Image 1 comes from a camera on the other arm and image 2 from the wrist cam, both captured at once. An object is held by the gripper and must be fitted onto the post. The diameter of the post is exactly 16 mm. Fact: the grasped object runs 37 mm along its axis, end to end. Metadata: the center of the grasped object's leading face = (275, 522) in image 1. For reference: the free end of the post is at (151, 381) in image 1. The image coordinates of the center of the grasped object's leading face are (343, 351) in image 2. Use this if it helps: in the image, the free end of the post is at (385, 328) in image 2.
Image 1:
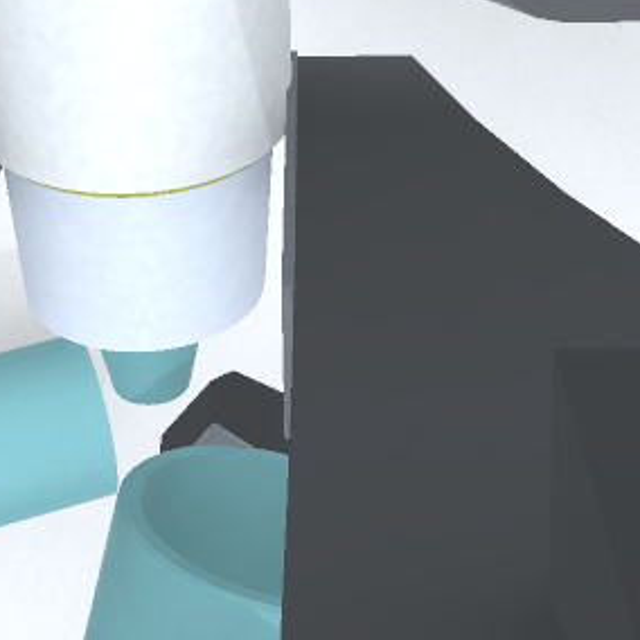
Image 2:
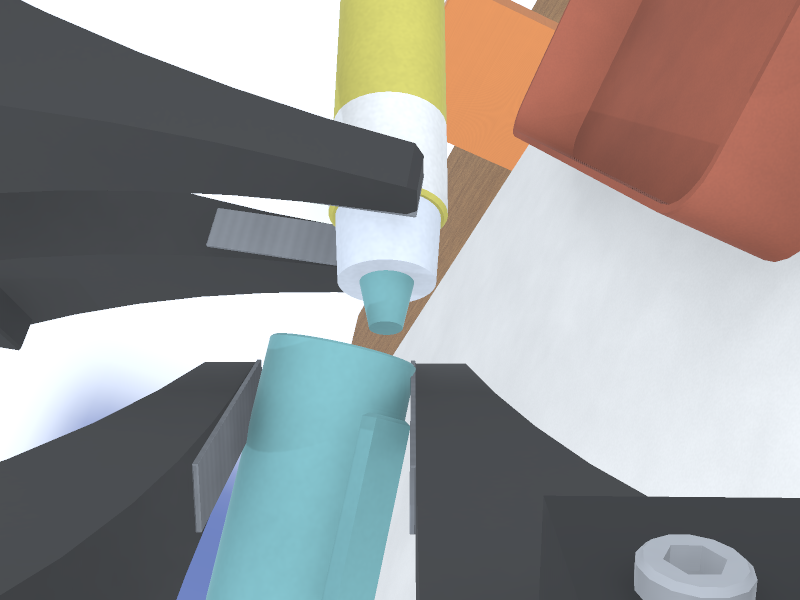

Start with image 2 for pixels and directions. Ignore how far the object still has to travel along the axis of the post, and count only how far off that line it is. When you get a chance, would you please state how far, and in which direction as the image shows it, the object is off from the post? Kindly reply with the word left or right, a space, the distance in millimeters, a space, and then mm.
left 5.6 mm

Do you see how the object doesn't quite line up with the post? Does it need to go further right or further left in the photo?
It needs to go further right.

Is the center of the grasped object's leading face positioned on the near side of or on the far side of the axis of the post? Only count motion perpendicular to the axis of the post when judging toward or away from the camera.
Near side

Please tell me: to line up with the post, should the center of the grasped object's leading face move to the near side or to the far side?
Far side

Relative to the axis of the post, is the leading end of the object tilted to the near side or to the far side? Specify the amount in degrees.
15.2 degrees to the near side

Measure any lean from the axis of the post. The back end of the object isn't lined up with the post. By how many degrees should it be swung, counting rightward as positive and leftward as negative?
+10.7°

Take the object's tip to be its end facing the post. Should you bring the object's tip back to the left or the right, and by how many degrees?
The left, 10.7°

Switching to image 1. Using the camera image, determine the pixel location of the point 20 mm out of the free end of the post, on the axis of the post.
(166, 633)

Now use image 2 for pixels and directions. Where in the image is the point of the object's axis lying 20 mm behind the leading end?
(308, 505)

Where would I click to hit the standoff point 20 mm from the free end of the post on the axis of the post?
(383, 467)

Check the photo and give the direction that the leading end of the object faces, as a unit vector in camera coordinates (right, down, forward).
[0.21, -0.96, 0.18]

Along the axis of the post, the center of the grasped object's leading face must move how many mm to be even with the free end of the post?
6.6 mm

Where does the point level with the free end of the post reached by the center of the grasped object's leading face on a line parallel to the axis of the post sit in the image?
(345, 305)

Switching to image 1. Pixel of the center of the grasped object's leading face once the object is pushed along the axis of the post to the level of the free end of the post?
(272, 433)

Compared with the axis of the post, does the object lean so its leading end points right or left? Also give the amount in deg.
15.0 degrees right

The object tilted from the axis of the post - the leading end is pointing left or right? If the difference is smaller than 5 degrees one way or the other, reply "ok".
Right
